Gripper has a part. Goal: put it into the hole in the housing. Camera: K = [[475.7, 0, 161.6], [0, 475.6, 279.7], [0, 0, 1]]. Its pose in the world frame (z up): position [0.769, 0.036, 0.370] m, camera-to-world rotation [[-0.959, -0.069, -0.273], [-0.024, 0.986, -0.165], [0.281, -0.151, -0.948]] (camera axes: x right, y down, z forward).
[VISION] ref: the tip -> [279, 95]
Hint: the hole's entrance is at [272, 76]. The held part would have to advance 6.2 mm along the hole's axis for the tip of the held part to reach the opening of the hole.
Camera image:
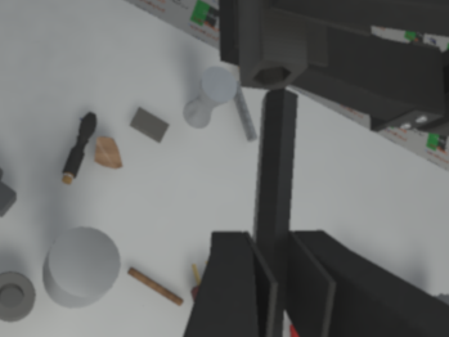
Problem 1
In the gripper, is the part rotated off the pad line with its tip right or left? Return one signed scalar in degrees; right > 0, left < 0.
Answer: 5.7

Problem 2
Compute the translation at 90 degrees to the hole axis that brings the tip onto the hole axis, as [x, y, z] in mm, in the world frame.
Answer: [2.0, 0.1, -0.7]

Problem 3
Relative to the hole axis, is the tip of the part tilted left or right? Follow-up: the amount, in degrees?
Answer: Right, 5.0°

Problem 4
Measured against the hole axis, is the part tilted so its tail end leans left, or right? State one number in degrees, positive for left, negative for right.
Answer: 5.0

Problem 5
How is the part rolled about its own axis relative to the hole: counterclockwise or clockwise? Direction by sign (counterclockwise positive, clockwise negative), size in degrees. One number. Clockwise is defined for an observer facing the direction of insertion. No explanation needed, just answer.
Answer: 12.9

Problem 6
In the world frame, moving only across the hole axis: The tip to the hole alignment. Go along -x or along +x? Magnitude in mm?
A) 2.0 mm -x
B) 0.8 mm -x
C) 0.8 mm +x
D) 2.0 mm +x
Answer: D

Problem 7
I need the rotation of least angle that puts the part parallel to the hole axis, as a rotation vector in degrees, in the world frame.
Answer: [0, 0, 6]

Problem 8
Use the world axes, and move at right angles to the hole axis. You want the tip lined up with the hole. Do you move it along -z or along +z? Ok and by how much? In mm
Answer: -z, 0.7 mm

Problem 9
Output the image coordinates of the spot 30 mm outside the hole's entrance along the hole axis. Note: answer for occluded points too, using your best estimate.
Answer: [274, 172]

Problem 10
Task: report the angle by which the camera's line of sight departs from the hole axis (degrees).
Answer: 63.4°

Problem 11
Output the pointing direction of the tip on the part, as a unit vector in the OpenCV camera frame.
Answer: [0.09, -0.99, 0.09]

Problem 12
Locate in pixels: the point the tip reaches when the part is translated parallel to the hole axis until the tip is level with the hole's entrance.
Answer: [279, 76]
